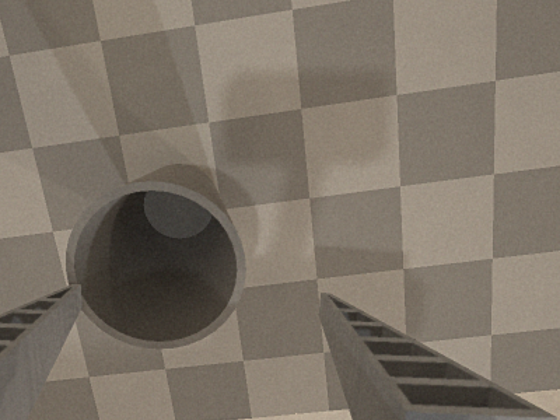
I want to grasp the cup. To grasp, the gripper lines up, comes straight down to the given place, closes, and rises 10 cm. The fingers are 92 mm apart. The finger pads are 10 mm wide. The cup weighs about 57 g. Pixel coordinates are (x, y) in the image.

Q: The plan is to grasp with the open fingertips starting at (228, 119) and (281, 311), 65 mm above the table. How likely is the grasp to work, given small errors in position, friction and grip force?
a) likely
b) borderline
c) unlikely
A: c
